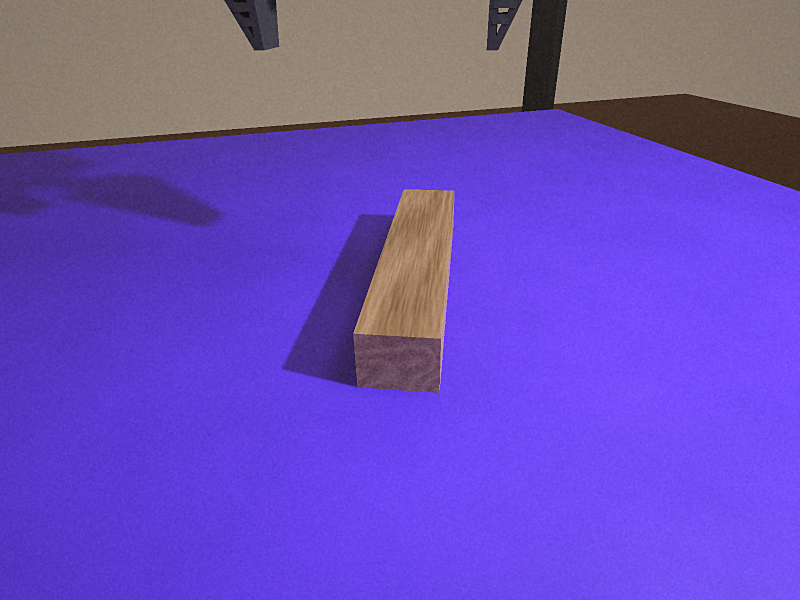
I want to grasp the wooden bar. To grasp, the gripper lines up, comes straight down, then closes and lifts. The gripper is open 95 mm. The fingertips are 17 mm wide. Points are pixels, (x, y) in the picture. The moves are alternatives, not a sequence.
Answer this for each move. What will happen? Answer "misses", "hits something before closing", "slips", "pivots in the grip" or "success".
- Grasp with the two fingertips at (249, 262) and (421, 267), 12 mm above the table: hits something before closing
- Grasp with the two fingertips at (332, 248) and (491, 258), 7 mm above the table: success
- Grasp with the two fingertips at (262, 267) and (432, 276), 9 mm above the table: hits something before closing
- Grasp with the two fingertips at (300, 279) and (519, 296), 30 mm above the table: misses
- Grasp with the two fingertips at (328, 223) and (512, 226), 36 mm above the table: misses
